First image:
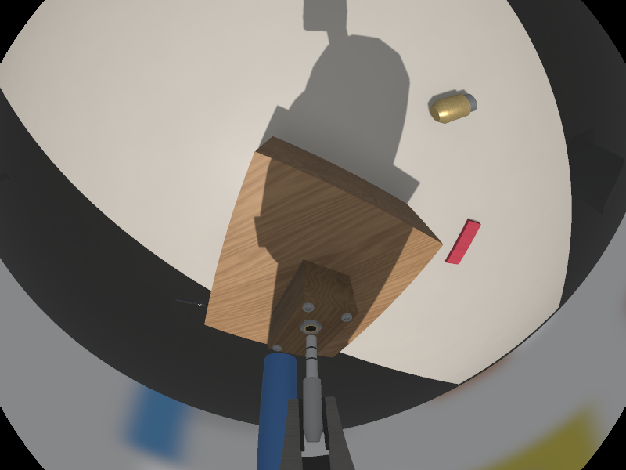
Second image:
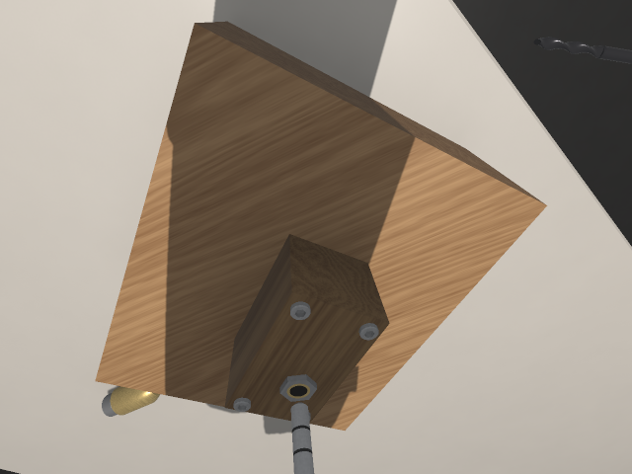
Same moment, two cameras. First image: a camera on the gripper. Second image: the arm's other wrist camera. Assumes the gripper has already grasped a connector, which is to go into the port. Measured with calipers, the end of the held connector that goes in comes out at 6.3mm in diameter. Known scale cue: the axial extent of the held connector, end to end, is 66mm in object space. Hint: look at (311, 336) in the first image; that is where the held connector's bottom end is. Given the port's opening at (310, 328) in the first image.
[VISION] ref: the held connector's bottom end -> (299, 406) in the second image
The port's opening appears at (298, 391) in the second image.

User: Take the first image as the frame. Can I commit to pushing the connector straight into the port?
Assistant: Yes. It's lined up and straight, so slide it straight in.
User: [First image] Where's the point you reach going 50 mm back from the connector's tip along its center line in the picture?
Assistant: (312, 414)
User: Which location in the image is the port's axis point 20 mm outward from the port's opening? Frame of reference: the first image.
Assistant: (312, 355)
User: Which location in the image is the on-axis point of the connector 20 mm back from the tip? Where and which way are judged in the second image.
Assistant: (303, 464)
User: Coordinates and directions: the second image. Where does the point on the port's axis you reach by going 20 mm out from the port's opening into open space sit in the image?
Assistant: (301, 445)
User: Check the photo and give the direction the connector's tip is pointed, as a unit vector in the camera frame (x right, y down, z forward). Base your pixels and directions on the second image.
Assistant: [-0.10, -0.52, 0.85]
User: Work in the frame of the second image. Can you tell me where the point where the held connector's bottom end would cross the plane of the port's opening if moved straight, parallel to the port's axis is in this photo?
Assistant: (298, 391)
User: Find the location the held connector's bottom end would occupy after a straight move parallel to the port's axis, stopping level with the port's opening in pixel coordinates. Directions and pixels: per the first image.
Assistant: (310, 328)
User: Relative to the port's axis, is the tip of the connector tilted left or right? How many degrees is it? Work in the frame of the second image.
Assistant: left, 1 deg
